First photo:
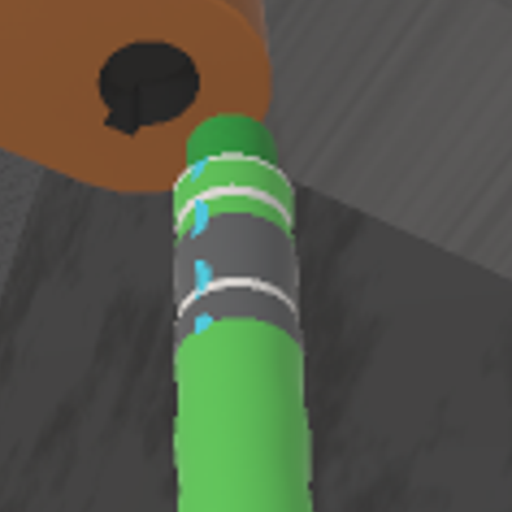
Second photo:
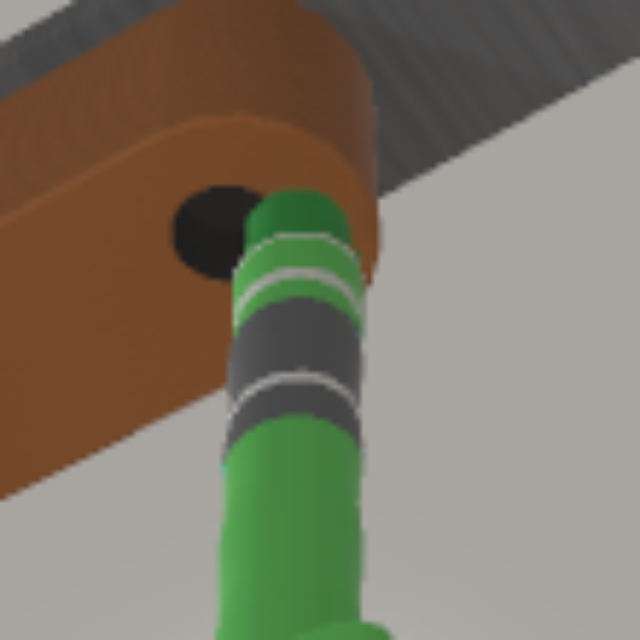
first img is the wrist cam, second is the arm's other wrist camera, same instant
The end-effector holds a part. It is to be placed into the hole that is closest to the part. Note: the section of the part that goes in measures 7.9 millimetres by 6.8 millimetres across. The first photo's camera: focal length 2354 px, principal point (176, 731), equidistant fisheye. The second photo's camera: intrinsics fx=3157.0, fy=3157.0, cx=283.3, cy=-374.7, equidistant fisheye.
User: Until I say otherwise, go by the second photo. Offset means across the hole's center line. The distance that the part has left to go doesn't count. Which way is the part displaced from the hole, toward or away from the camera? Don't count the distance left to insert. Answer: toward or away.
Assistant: toward
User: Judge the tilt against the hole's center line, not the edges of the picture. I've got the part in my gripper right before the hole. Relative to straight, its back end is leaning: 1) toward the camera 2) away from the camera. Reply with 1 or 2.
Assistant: 2
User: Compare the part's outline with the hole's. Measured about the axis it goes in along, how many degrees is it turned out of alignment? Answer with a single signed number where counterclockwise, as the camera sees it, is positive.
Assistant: +21.4 degrees
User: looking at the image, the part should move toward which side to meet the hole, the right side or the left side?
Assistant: the left side
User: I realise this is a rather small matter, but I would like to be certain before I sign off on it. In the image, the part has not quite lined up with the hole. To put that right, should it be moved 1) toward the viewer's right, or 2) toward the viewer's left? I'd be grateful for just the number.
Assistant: 2
